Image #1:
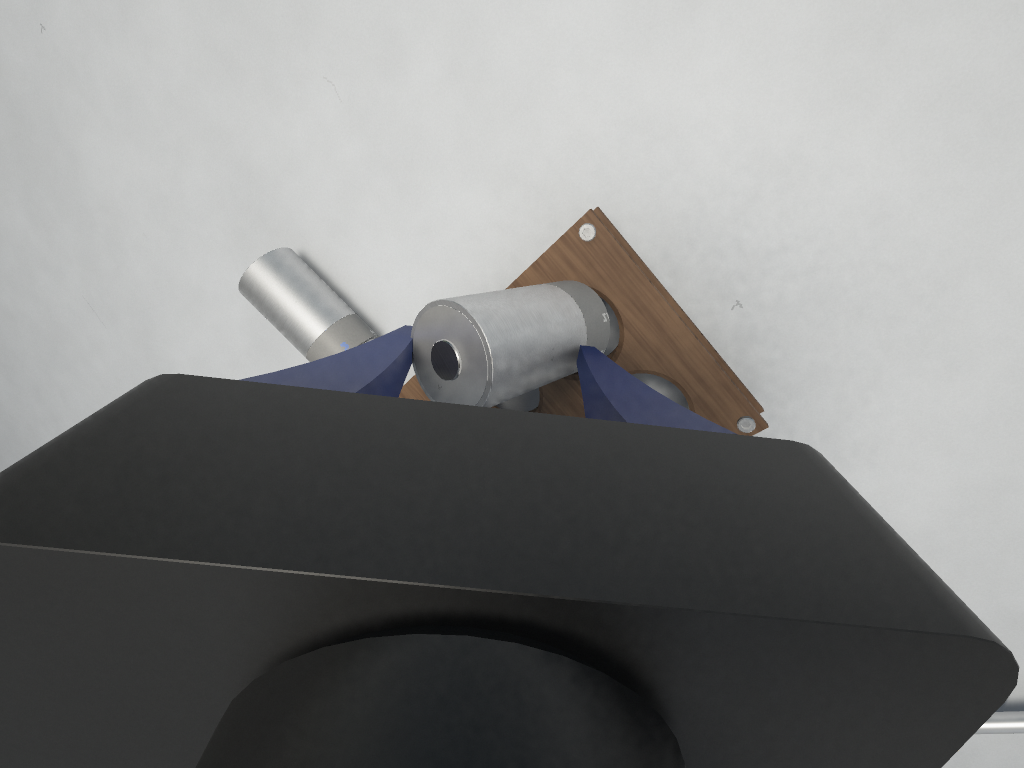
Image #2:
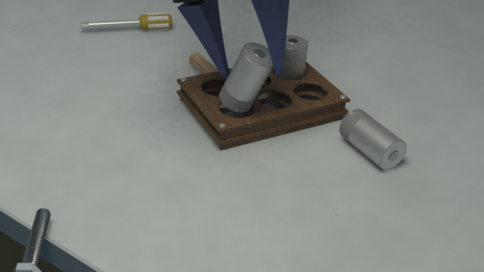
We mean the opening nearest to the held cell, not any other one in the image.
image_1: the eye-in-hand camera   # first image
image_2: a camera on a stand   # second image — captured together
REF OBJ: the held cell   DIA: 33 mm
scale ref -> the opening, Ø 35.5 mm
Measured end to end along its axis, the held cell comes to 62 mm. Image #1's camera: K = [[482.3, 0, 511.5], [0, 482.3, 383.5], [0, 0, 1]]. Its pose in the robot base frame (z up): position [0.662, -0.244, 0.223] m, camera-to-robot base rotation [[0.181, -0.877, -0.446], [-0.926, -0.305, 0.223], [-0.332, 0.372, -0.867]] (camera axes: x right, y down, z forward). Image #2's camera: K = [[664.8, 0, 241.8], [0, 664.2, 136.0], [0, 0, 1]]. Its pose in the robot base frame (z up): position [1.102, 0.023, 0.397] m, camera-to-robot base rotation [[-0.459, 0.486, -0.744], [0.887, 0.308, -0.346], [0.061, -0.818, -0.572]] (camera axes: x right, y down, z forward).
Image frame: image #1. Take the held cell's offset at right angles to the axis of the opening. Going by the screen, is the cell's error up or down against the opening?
The error is up on the screen.
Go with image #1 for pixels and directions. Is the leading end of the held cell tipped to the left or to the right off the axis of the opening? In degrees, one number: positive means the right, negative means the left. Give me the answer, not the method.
20.6
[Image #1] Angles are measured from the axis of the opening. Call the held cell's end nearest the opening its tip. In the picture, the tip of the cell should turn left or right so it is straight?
left
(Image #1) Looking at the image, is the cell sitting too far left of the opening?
No
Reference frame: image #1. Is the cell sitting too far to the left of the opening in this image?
No
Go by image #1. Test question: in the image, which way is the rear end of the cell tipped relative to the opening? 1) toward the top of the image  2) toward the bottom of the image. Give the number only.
1
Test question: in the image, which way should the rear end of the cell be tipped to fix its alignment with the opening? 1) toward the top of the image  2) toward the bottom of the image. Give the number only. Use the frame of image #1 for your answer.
2
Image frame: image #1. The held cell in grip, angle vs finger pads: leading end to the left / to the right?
right
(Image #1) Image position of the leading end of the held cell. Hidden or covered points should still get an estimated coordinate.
(570, 326)
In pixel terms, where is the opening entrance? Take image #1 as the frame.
(573, 333)
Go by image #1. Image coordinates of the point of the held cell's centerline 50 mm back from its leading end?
(475, 352)
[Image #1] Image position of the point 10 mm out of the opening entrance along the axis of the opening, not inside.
(567, 341)
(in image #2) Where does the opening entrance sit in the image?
(237, 106)
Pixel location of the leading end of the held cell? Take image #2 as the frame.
(234, 100)
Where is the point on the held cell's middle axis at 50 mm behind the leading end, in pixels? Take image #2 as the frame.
(254, 63)
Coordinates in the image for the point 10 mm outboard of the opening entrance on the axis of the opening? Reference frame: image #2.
(237, 98)
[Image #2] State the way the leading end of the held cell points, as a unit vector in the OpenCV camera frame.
[-0.37, 0.66, 0.66]
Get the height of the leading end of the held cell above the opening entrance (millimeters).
11.2 mm
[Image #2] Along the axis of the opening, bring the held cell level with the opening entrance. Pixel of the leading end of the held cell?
(234, 109)
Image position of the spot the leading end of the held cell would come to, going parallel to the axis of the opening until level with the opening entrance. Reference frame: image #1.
(577, 318)
